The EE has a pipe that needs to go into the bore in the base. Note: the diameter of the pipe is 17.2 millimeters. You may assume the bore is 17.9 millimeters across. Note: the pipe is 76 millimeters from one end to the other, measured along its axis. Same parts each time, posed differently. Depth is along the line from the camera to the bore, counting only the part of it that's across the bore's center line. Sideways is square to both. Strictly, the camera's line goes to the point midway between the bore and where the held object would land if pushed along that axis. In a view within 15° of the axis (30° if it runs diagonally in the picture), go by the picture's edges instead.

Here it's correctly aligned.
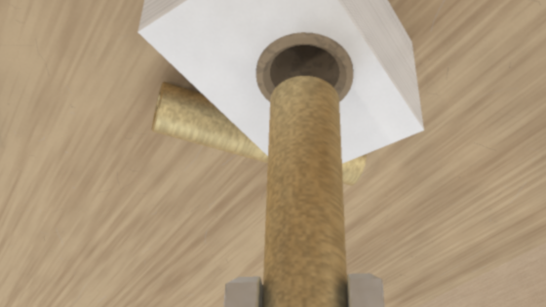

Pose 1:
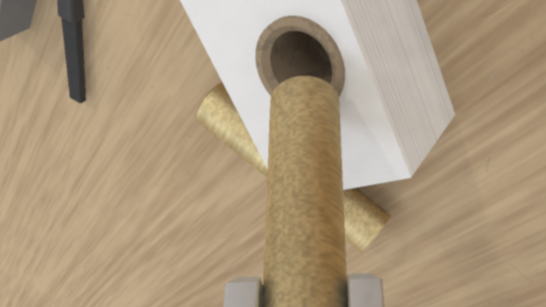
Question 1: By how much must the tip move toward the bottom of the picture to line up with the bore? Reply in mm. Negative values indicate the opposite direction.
-7.4
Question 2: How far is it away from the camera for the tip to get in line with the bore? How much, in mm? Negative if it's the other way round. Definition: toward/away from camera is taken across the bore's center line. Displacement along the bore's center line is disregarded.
0.0
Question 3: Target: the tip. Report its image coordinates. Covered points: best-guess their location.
[304, 103]

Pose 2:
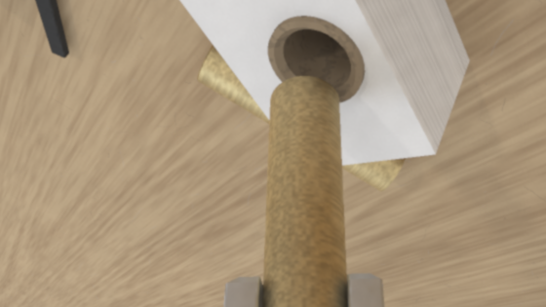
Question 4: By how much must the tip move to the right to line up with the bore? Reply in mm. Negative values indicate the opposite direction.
-2.2
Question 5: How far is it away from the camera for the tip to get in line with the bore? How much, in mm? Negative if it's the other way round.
-5.0
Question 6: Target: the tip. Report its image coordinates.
[304, 103]

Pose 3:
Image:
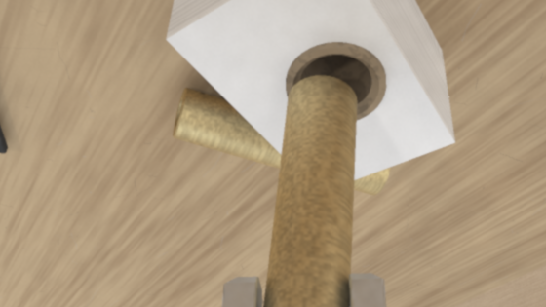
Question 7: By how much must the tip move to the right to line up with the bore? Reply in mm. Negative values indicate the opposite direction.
+3.3
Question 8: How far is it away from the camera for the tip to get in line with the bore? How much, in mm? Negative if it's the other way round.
-1.7
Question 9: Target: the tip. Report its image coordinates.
[322, 102]
